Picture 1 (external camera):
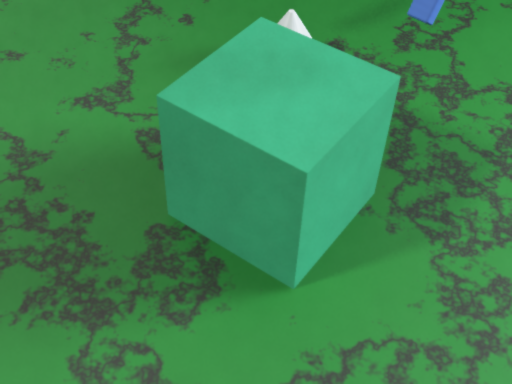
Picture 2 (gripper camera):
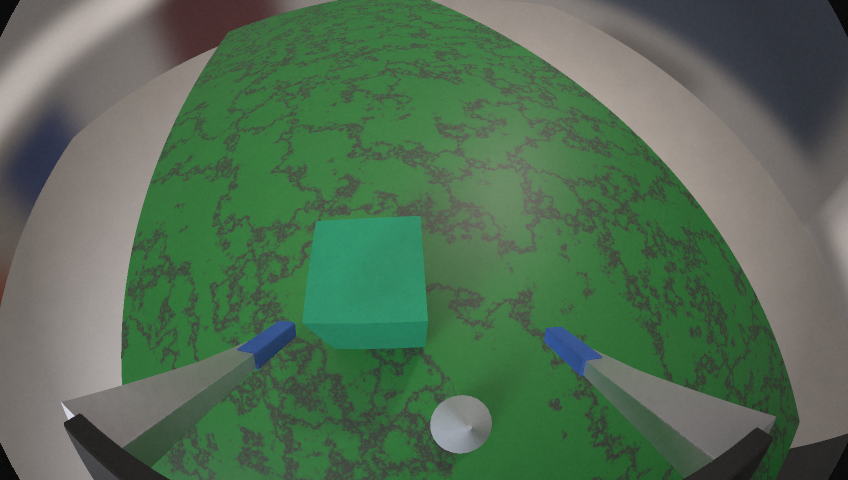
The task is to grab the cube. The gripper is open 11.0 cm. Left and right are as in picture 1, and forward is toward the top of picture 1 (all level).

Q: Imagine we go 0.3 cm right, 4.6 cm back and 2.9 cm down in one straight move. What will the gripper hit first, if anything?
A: Nothing
